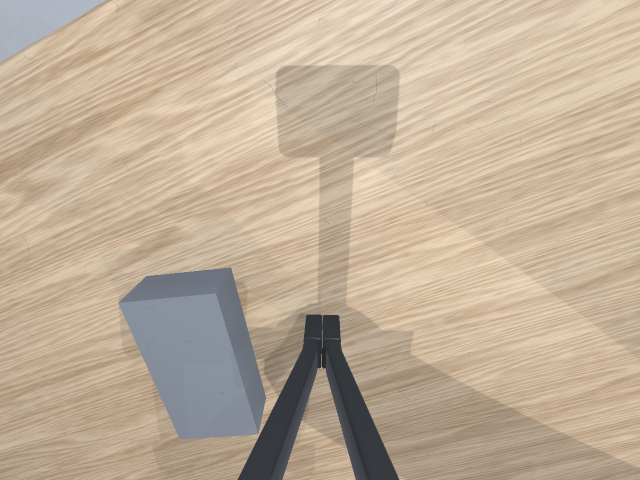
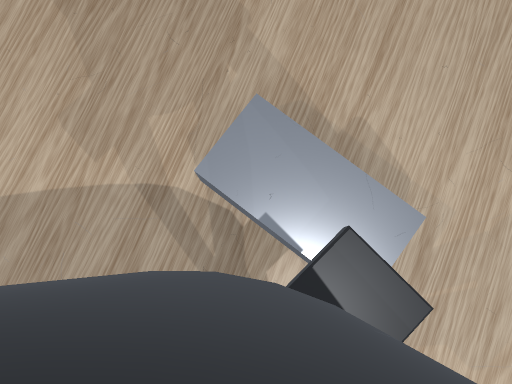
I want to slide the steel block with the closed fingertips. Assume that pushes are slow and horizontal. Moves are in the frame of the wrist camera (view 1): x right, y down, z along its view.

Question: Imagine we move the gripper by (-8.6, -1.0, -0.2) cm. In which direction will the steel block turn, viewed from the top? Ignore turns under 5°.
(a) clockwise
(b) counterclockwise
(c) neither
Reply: b

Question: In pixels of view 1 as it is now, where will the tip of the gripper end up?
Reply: (162, 312)

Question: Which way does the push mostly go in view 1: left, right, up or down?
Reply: left

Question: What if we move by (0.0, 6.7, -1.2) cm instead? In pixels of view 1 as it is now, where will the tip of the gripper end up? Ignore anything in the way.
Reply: (322, 467)

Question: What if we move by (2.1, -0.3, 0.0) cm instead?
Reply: (361, 324)
